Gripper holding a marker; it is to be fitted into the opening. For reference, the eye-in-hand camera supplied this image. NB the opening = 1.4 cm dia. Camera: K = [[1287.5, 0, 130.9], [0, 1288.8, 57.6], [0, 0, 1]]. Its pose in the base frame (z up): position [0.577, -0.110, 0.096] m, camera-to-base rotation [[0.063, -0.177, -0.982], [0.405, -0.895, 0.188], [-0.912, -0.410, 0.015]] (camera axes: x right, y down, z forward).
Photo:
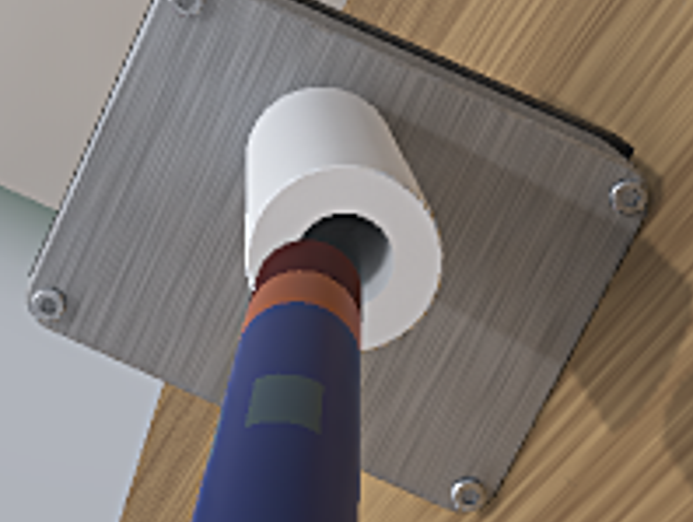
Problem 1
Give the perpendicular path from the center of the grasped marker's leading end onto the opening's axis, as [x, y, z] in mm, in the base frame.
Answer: [0.0, -0.1, -6.6]
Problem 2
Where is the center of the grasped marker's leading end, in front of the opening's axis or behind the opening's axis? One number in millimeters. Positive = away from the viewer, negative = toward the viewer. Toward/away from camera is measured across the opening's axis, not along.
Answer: -3.9
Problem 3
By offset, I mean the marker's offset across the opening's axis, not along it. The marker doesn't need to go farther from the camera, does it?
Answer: Yes, it does.
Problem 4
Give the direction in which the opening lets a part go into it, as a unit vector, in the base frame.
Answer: [-0.93, 0.36, 0.00]
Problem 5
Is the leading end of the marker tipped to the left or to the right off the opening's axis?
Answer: Right
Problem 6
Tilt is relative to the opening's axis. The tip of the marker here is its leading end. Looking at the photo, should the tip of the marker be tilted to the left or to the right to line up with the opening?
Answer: To the left.
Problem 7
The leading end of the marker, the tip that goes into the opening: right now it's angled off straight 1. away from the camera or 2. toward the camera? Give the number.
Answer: 1
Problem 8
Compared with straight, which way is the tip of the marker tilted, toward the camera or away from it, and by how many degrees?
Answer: Away from the camera, 2°
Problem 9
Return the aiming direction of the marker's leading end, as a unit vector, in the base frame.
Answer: [-0.92, 0.39, -0.09]
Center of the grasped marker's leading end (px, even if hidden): [308, 288]
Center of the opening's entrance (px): [344, 260]
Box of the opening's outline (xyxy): [294, 213, 393, 307]
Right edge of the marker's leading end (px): [353, 282]
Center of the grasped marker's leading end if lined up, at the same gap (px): [355, 310]
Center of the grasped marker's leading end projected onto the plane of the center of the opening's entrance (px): [301, 241]
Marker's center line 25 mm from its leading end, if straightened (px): [319, 367]
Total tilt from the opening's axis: 5 degrees
